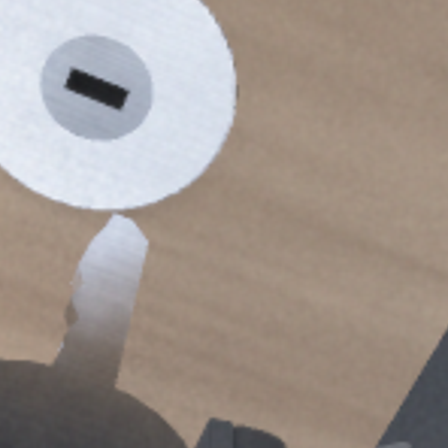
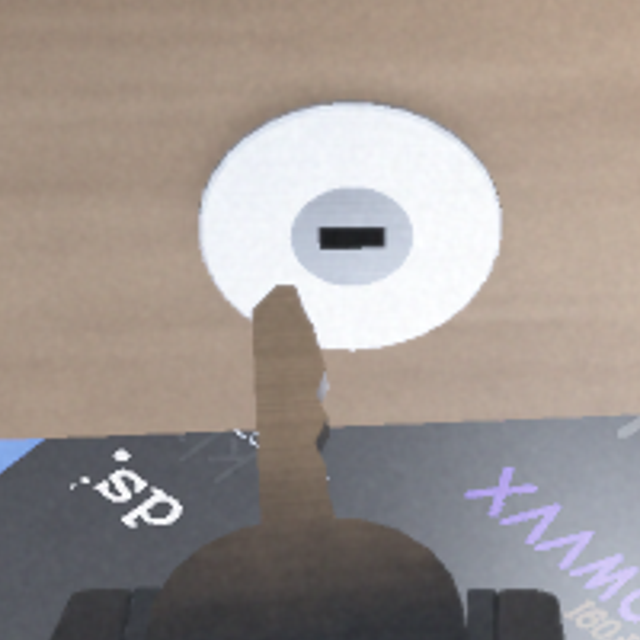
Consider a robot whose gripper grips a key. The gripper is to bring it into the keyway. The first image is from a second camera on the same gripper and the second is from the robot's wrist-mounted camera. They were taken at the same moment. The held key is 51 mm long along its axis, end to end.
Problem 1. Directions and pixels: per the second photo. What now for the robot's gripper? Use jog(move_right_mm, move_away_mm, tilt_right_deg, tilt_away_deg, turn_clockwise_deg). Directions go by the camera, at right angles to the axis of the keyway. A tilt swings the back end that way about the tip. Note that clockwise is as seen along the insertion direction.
jog(6.5, 5.9, -1, 0, 2)
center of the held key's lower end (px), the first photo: [119, 225]
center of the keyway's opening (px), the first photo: [96, 89]
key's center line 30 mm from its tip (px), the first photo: [74, 398]
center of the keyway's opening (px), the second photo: [352, 237]
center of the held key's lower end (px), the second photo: [286, 294]
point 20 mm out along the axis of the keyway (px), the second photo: [365, 375]
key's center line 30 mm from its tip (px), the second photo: [302, 546]
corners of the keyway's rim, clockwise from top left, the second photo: [318, 227], [385, 226], [385, 247], [319, 249]
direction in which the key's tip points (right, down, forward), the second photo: [-0.15, -0.76, 0.64]
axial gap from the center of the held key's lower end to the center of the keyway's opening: 15 mm
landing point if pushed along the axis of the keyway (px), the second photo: [281, 190]
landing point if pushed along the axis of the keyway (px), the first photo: [136, 156]
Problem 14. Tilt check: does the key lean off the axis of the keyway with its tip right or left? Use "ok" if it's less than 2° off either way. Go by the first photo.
ok
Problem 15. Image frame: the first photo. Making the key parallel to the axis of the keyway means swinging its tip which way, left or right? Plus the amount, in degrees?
left, 1°
